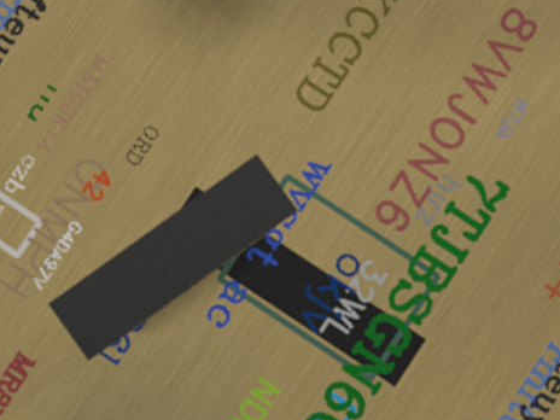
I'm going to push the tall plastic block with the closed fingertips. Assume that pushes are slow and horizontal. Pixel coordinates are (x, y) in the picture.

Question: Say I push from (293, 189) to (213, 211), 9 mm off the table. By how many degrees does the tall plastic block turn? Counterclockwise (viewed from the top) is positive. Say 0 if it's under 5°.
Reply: 13
